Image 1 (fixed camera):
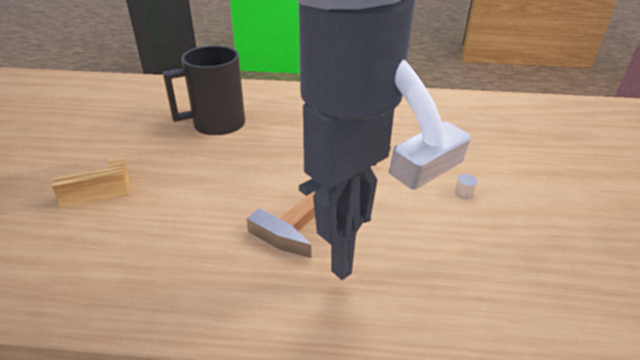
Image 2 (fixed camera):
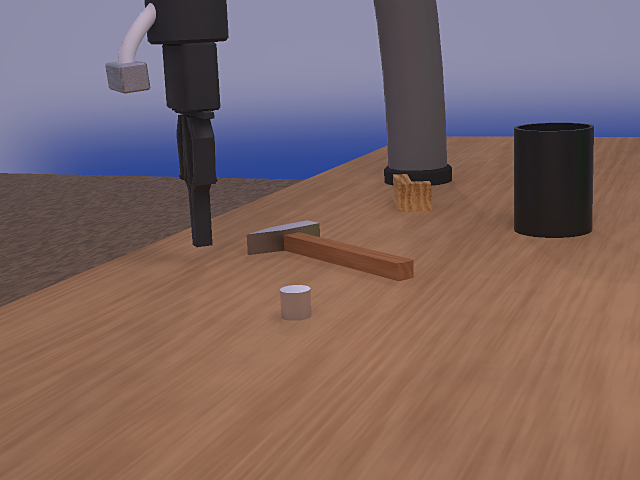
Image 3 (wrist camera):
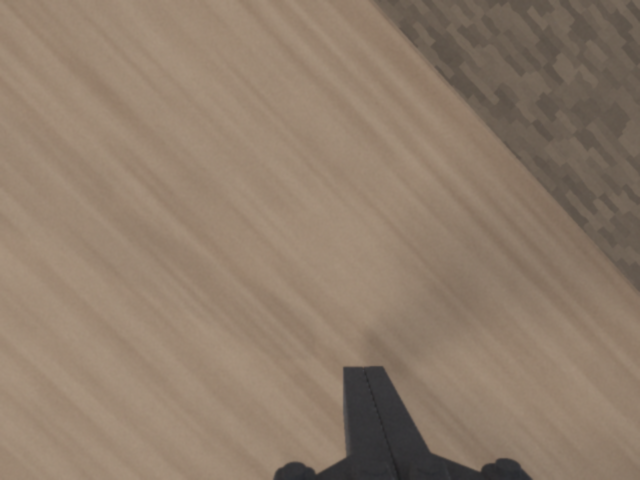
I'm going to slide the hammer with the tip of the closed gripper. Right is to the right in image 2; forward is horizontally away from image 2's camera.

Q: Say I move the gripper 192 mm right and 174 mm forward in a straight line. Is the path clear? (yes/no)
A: no
